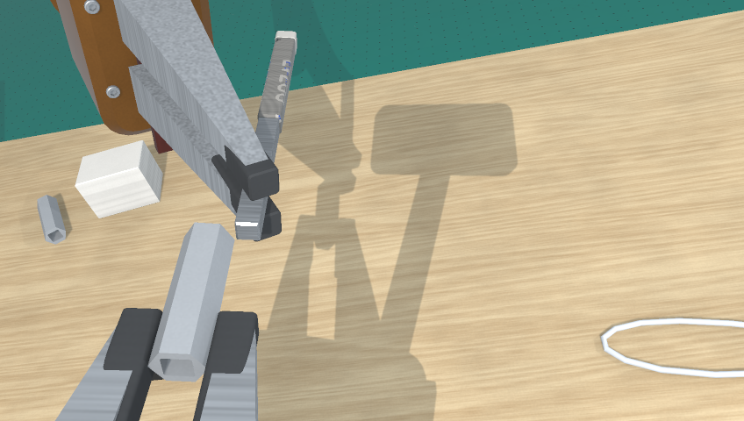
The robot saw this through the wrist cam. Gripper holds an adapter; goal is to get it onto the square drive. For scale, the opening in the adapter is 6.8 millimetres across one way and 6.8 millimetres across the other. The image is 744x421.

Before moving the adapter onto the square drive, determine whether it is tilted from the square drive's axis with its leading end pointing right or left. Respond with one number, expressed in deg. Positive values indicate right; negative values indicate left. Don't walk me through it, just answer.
-1

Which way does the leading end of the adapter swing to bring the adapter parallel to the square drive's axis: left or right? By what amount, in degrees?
1 deg right

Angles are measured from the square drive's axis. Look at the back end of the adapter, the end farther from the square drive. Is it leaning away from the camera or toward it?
Away

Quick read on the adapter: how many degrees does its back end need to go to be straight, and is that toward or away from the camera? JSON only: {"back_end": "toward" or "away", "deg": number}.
{"back_end": "toward", "deg": 3}

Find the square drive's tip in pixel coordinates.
(247, 232)

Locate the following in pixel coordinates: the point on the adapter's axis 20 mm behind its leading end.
(194, 299)

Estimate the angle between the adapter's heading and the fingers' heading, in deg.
5

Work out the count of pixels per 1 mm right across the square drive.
3.9

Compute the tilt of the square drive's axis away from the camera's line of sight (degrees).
45

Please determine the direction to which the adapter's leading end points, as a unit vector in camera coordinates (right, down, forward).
[0.00, -0.70, 0.71]

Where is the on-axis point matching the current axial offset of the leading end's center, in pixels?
(245, 239)

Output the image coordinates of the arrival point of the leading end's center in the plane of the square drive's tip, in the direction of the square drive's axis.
(211, 230)
